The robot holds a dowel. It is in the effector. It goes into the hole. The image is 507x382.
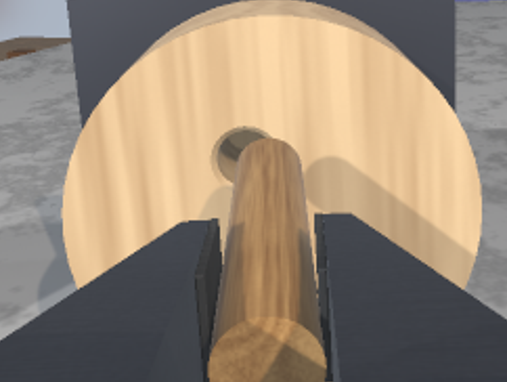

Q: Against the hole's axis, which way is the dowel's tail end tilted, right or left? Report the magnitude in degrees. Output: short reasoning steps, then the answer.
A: Tip at (269, 169)
50 mm back along its center line: (267, 330)
If it were straight, that would be at (268, 330)
The difference has a component of 0.9 px left
At about 9.21 px/mm, that's 0.9 / 9.21 = 0.1 mm
Its tail end leans asin(0.1 / 50) = 0° that way
Final answer: 0°
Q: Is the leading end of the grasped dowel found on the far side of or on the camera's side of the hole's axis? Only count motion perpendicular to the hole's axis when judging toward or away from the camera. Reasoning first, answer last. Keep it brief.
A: Tip at (269, 169), hole at (246, 160)
Gap along the axis ≈ 18.2 mm
Pushed straight in, it lands at (269, 138)
Its miss has a component of 23.4 px towards the camera
Scale that way ≈ 4.67 px/mm
Offset = 23.4 / 4.67 = 5.0 mm
Final answer: Camera's side
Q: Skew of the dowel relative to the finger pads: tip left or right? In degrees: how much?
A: Left, 2°
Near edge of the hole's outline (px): (247, 132)
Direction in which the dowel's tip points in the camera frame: [-0.04, -0.20, 0.98]
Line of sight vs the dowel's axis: 20°
